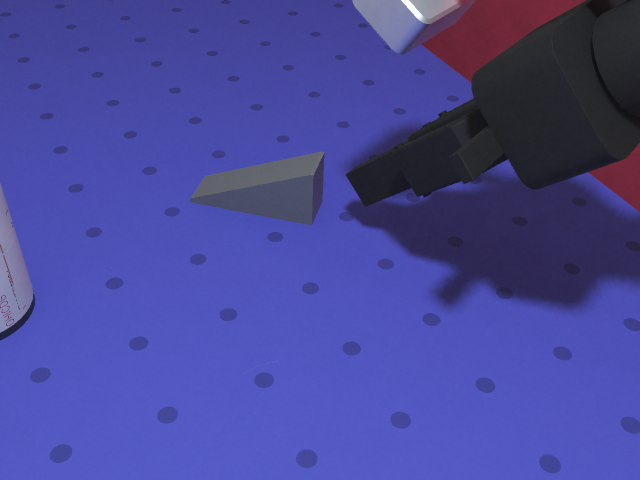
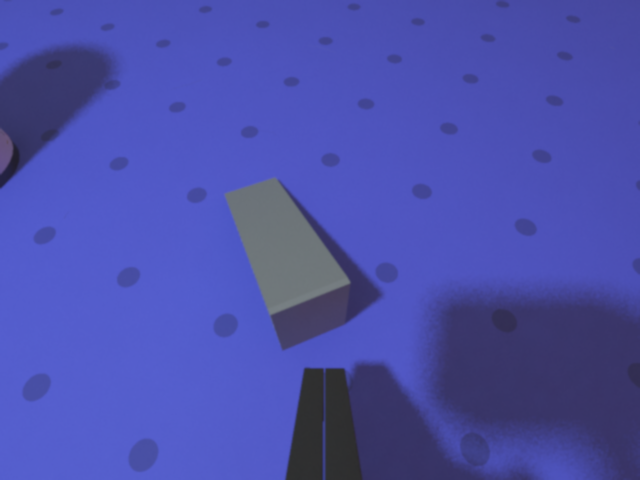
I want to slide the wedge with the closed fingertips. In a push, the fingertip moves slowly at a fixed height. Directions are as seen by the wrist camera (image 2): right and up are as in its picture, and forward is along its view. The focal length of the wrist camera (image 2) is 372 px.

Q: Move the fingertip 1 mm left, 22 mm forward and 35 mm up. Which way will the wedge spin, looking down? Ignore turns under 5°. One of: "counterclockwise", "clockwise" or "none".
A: counterclockwise

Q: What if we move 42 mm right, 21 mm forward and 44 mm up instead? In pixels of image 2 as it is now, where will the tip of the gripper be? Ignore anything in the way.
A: (457, 236)
